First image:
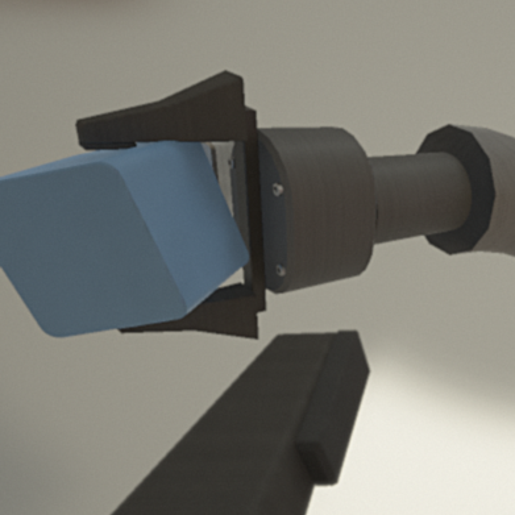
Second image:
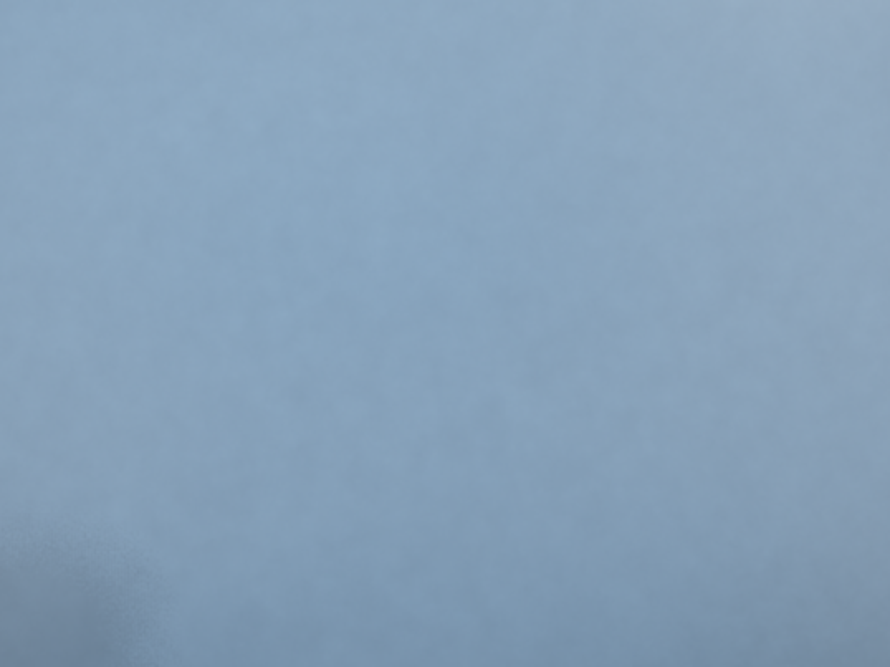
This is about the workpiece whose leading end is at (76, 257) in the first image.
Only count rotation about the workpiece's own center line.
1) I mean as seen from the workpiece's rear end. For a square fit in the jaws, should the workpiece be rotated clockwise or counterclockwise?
Counterclockwise
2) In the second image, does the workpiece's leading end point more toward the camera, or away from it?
Away
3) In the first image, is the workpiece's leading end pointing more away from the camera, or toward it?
Toward
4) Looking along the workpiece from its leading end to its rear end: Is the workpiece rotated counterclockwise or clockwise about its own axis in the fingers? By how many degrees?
19.5° counterclockwise
